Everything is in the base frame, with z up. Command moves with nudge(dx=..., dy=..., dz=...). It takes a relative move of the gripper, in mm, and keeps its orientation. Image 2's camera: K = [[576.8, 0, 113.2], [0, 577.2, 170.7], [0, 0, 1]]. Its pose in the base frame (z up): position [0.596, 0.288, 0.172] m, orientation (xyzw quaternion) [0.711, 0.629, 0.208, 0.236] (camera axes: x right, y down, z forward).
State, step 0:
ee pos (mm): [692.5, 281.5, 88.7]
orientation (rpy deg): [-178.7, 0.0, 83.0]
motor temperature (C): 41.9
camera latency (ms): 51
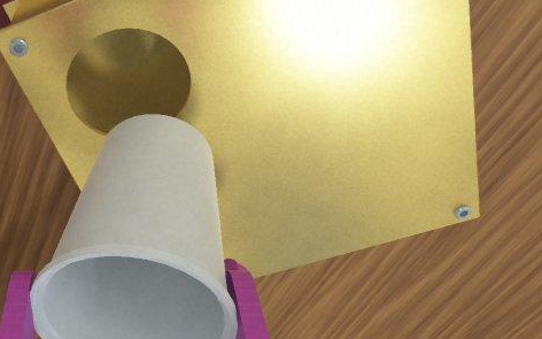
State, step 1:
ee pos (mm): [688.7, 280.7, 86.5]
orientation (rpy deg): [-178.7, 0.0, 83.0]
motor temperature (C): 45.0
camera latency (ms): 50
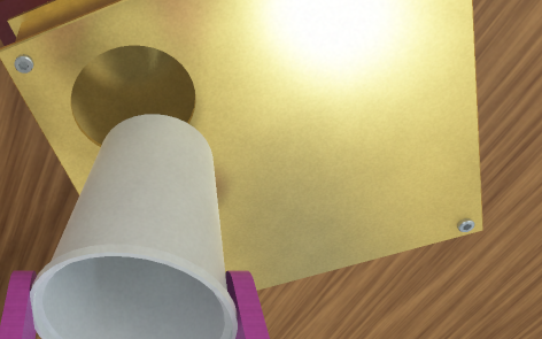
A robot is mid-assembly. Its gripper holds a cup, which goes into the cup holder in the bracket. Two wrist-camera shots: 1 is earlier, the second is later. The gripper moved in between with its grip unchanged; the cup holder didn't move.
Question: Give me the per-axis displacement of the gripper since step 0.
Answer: [-3.8, -0.8, -2.2]
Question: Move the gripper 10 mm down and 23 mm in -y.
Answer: nudge(dx=0.0, dy=-23.0, dz=-10.0)
